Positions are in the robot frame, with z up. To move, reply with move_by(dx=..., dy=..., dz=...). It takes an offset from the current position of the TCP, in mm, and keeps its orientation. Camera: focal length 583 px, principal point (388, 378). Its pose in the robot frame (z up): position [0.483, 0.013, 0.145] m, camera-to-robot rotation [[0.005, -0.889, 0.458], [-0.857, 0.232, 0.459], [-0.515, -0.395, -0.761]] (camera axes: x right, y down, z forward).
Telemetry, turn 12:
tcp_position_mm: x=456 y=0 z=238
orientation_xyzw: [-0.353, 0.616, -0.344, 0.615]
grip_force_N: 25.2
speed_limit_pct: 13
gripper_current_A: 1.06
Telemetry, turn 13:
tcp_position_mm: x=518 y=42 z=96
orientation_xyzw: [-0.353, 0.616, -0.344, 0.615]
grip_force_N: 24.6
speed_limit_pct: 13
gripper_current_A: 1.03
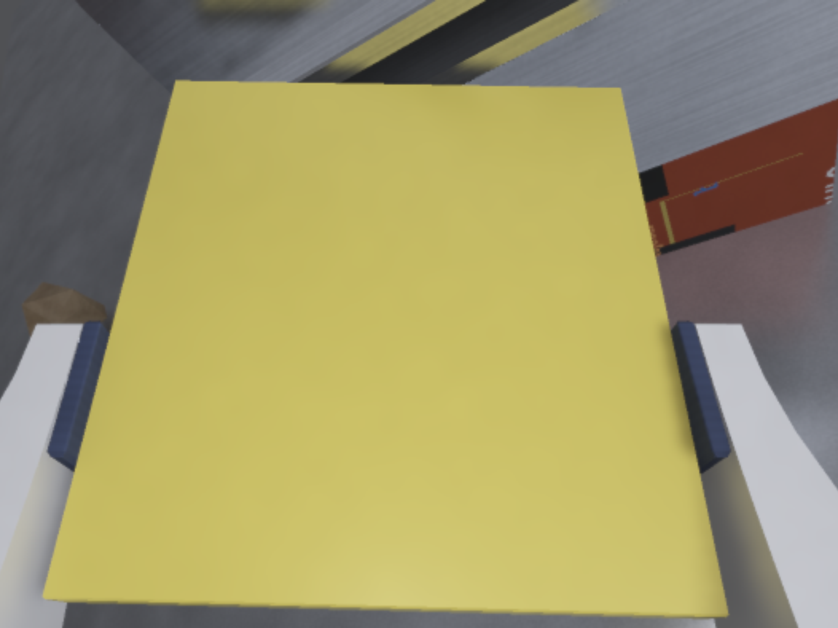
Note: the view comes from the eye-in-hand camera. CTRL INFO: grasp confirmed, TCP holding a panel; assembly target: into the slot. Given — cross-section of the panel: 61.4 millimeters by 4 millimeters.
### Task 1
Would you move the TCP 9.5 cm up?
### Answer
move_by(dx=0, dy=0, dz=95)
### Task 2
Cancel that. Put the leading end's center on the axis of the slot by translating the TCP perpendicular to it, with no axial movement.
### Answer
move_by(dx=0, dy=-7, dz=2)
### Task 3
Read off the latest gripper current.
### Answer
1.03 A
